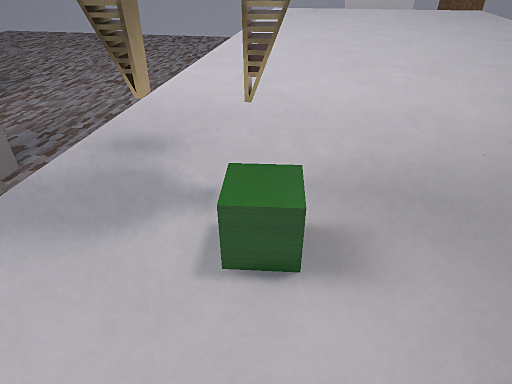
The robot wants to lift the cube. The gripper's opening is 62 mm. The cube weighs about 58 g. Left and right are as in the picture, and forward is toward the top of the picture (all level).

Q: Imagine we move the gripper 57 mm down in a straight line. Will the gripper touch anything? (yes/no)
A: no
